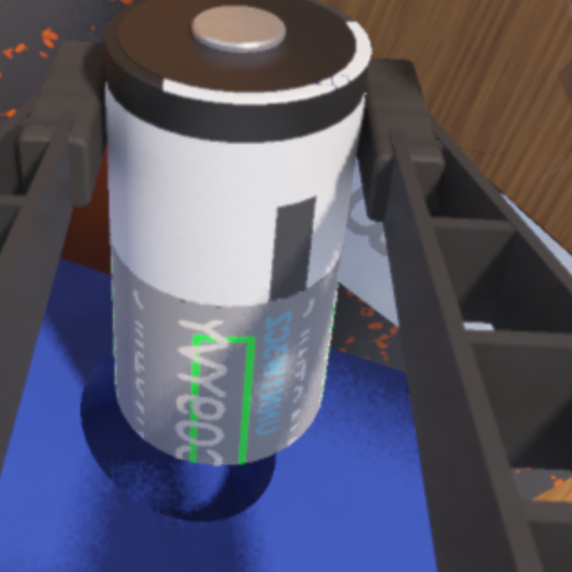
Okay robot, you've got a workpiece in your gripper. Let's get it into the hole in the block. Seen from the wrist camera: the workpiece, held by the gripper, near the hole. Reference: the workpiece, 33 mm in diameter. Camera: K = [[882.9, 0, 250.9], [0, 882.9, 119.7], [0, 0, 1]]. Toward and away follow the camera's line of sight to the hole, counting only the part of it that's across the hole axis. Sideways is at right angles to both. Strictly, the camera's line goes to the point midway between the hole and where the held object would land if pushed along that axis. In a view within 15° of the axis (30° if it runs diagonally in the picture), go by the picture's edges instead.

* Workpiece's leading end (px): [219, 378]
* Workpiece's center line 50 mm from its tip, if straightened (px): [363, 137]
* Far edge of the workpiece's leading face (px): [254, 312]
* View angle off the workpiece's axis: 43 deg
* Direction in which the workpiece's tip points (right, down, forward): [-0.06, 0.85, 0.52]
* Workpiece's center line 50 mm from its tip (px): [234, 109]
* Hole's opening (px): [181, 423]

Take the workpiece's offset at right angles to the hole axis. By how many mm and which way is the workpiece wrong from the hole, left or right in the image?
1.7 mm right

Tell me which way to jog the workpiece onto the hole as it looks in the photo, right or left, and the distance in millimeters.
Left, 1.7 millimeters
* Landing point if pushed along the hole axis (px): [191, 426]

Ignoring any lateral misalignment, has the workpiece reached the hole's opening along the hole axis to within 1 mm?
No

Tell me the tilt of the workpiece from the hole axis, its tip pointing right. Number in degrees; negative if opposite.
19

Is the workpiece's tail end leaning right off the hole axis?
No
